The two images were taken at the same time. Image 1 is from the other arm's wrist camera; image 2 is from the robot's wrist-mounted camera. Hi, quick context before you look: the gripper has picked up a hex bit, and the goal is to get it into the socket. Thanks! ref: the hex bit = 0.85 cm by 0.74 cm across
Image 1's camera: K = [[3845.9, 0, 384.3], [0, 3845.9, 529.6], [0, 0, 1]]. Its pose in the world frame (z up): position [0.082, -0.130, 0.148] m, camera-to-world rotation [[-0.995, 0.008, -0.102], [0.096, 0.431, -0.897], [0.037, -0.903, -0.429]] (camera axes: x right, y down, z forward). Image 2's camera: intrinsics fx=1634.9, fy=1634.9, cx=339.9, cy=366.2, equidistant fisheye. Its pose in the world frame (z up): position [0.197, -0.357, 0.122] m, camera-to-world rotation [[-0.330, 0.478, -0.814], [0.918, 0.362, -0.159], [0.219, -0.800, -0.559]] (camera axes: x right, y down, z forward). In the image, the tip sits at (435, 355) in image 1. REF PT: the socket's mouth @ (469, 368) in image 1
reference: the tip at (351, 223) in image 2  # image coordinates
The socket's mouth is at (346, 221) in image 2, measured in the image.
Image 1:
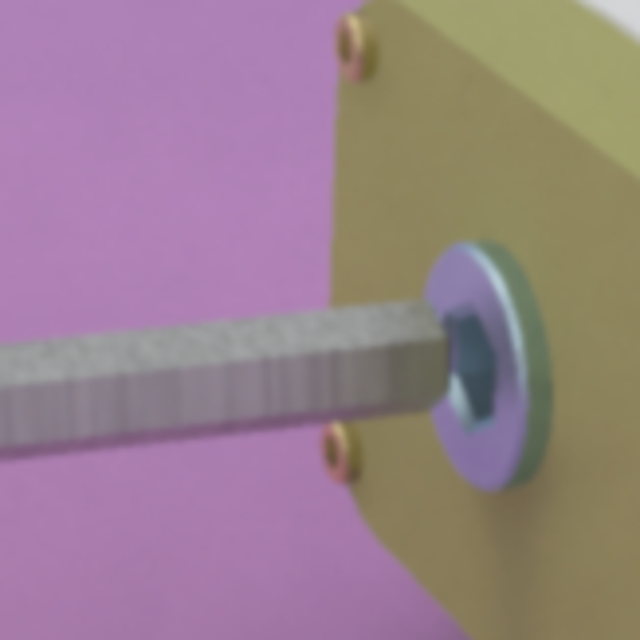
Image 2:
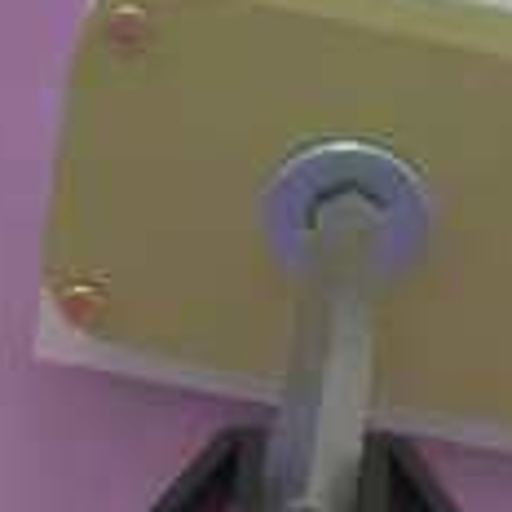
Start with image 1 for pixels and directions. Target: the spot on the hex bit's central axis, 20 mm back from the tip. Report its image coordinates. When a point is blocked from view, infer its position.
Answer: (175, 383)
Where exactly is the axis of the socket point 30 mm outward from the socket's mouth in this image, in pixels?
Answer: (84, 420)
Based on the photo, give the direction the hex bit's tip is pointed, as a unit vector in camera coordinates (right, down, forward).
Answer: [0.93, -0.12, 0.34]
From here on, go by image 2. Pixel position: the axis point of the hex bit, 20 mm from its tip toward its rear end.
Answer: (336, 324)
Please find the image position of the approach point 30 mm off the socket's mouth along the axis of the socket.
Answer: (336, 381)
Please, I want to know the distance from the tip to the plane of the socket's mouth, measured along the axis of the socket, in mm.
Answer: 2.9
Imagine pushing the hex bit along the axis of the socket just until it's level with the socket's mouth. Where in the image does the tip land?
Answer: (351, 210)
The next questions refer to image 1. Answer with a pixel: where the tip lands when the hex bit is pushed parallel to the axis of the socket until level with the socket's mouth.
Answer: (471, 350)
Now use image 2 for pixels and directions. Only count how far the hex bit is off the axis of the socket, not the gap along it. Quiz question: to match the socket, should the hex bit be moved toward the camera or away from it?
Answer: Away from it
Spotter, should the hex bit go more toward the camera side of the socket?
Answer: No
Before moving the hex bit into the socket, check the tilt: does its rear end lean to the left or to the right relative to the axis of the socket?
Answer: left
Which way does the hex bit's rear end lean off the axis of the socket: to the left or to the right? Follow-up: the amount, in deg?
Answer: 2° left
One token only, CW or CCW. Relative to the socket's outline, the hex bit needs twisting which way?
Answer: CW
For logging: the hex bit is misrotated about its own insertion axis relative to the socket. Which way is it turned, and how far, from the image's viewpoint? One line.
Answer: counterclockwise 10 degrees
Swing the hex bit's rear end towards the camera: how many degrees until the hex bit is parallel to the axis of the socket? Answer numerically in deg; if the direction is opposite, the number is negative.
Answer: -1
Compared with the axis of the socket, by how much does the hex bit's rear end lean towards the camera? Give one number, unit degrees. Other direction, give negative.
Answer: 1
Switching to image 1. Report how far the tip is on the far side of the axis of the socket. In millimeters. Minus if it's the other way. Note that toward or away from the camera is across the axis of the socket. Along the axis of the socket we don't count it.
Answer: -0.8
